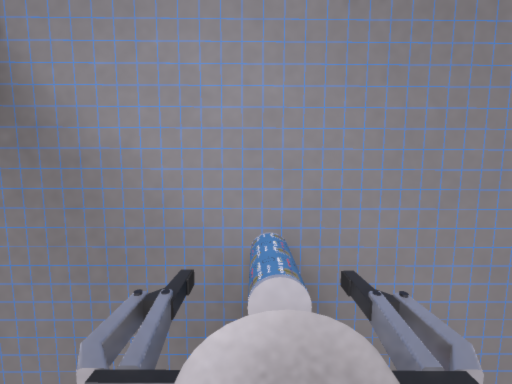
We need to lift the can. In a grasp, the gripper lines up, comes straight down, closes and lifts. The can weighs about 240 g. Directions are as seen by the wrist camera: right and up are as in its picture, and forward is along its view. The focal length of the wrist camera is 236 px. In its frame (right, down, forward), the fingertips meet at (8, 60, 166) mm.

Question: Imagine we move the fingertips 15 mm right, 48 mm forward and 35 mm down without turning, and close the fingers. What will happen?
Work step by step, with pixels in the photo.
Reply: Open fingertips: (224, 295) and (337, 296)
Their height above the table: 114 mm
Way in: clear.
The fingers overlap it by 20 mm from their tips.
Width at the pads: 53 mm
Once gripped, the pads press on it head-on.
Weight: about 240 g
Center of mass: (273, 272), 1 mm horizontally from the middle of where it's gripped
The pads can hold that.
Answer: It's held firmly, and lifts cleanly.
